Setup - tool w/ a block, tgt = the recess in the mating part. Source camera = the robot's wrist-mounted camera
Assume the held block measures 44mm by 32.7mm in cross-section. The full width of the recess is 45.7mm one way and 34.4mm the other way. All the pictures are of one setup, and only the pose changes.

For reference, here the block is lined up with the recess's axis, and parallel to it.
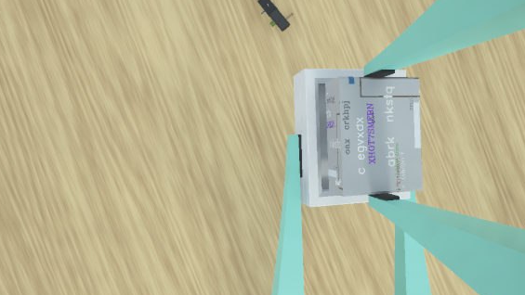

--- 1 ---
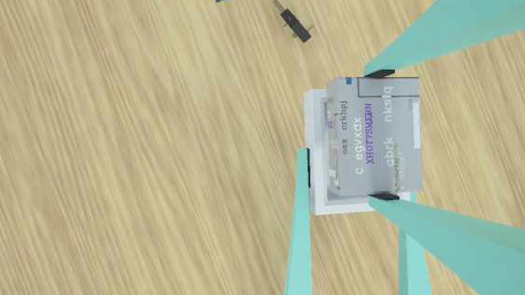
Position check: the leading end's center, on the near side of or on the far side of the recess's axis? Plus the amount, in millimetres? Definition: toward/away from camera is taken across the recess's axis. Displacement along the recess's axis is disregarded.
Near side, 5 mm
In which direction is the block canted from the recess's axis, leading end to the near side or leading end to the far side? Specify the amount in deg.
0°
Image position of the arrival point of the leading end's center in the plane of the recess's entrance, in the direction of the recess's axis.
(352, 136)
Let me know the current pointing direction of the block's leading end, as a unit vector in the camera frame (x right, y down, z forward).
[-0.24, 0.01, 0.97]

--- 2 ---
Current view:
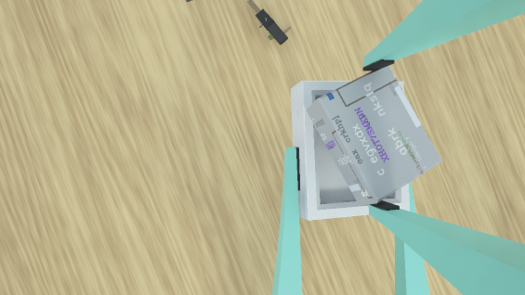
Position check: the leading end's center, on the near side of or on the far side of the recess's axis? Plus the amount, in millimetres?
Far side, 1 mm
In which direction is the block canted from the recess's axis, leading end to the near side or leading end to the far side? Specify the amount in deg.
Near side, 1°
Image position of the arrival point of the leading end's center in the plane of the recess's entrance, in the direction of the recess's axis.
(360, 140)
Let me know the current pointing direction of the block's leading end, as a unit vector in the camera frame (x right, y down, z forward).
[-0.31, 0.18, 0.93]

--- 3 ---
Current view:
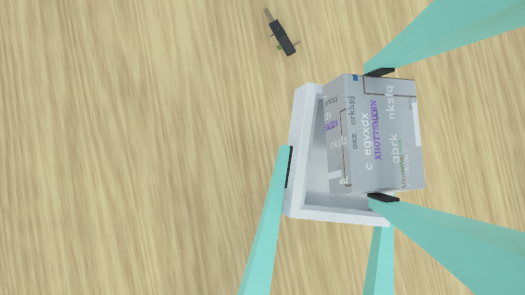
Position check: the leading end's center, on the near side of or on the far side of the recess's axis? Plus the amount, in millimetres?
Far side, 1 mm
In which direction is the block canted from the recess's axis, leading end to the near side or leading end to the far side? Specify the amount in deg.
Near side, 8°
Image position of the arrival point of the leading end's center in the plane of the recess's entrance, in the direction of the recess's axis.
(351, 141)
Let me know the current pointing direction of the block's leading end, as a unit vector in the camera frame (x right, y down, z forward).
[-0.46, 0.18, 0.87]

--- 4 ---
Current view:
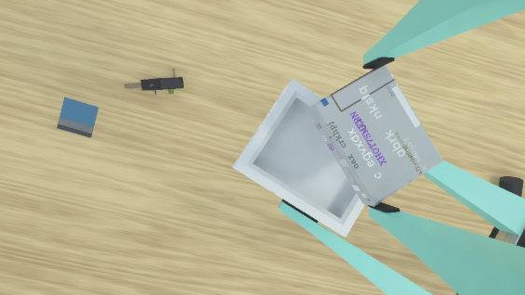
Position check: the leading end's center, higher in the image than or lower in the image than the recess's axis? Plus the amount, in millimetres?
Higher, 9 mm
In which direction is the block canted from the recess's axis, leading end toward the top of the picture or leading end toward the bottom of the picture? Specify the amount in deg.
Down, 2°
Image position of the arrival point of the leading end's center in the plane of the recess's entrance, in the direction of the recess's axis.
(358, 138)
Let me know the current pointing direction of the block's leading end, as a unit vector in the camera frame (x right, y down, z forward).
[-0.18, 0.08, 0.98]

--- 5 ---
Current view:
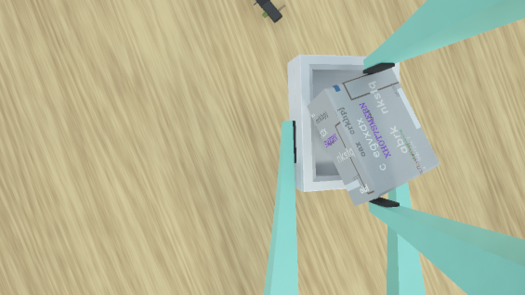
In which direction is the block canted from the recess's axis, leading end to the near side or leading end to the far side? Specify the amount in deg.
Near side, 7°
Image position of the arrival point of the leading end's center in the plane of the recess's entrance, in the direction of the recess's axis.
(354, 142)
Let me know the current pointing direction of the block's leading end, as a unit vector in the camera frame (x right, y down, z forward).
[-0.42, 0.29, 0.86]

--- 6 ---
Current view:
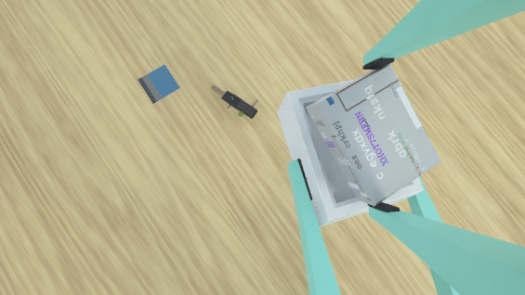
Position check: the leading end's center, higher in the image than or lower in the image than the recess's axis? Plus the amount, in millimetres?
0 mm
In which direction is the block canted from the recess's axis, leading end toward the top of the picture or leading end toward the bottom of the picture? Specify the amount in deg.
Up, 19°
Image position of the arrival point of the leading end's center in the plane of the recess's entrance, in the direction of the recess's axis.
(357, 141)
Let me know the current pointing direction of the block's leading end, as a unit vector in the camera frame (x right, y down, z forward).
[-0.31, 0.01, 0.95]
